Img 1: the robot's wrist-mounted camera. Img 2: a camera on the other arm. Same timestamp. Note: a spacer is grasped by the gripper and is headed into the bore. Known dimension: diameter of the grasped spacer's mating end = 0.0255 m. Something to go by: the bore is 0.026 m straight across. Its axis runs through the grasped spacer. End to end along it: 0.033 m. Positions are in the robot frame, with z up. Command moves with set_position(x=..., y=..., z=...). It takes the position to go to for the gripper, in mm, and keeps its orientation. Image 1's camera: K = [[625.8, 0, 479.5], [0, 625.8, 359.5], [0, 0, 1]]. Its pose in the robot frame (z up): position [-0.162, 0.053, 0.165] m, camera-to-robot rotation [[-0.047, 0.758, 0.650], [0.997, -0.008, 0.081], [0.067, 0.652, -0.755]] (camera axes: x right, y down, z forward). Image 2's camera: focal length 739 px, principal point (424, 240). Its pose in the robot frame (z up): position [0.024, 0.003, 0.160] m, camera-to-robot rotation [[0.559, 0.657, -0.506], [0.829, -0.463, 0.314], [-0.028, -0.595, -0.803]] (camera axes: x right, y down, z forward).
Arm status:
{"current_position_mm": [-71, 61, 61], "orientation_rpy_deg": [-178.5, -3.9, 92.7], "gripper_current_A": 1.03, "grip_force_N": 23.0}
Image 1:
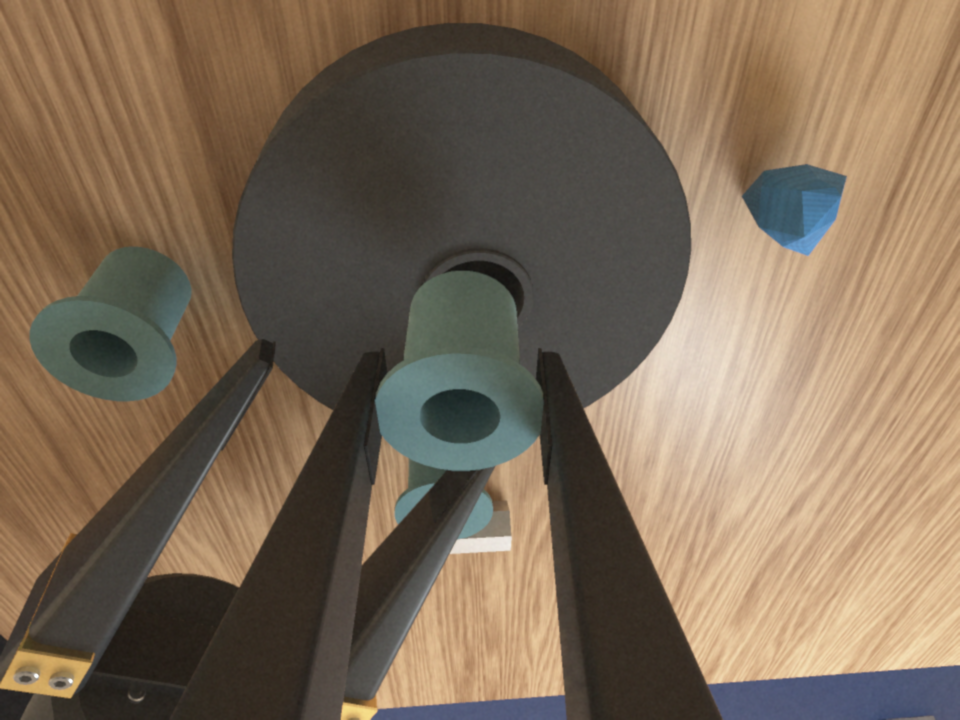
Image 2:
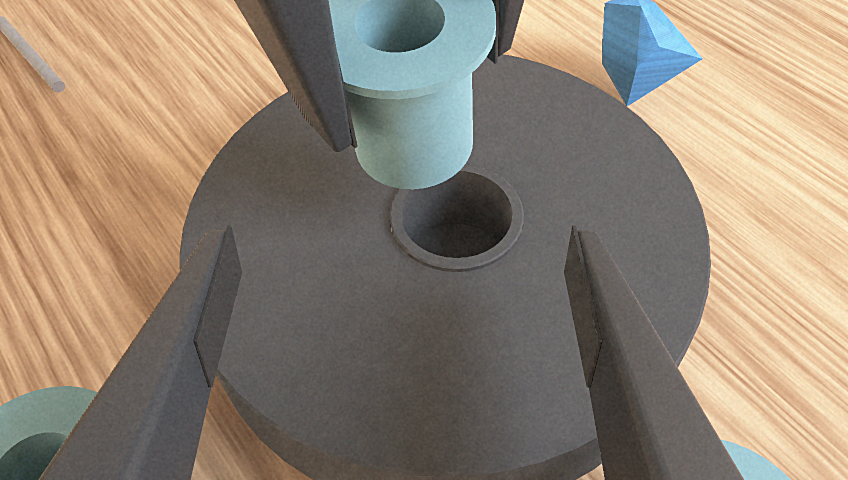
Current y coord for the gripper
61

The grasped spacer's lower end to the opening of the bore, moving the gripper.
set_position(x=-62, y=66, z=42)

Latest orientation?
[-178.5, -3.9, 92.7]

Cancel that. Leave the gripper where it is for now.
set_position(x=-71, y=61, z=61)
